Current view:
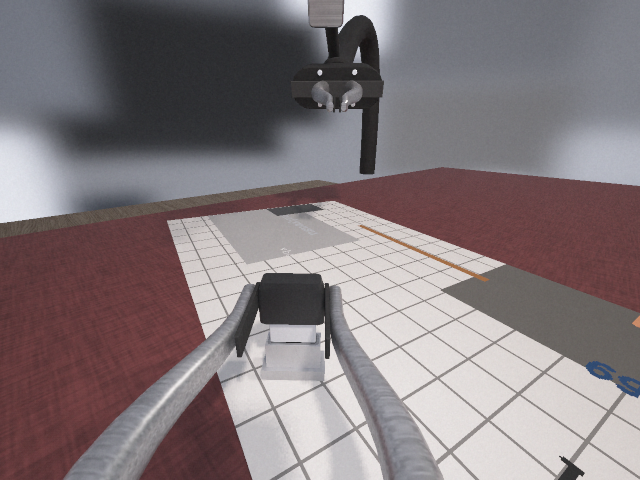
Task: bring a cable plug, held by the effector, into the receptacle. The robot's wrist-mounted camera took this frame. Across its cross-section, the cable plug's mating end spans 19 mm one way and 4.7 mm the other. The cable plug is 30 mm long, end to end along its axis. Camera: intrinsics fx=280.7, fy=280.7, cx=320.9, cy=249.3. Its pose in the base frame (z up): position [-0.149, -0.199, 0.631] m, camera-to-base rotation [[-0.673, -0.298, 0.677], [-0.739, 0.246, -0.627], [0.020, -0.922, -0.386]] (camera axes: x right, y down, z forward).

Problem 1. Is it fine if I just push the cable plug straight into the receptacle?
Not yet. Tilt the cable plug's upper end 2 degrees away from the camera, pivoting on its leading end. Then guide it straight in.

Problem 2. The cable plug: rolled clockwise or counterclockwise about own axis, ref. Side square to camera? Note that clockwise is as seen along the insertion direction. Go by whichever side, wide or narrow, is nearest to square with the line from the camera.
clockwise

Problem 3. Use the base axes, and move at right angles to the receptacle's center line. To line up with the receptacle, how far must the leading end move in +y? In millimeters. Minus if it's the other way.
-0.1

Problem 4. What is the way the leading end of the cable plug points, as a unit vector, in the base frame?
[0.02, -0.03, -1.00]

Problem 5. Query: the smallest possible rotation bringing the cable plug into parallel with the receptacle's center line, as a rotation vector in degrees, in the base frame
[2, 1, 0]
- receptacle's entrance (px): (293, 338)
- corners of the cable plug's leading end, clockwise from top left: (272, 334), (316, 335), (315, 342), (270, 342)
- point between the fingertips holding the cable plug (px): (293, 291)
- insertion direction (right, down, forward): [-0.02, 0.92, 0.39]

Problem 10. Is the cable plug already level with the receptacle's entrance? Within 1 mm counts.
yes
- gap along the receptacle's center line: 0.3 mm
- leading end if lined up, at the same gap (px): (293, 338)
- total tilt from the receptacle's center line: 2 degrees
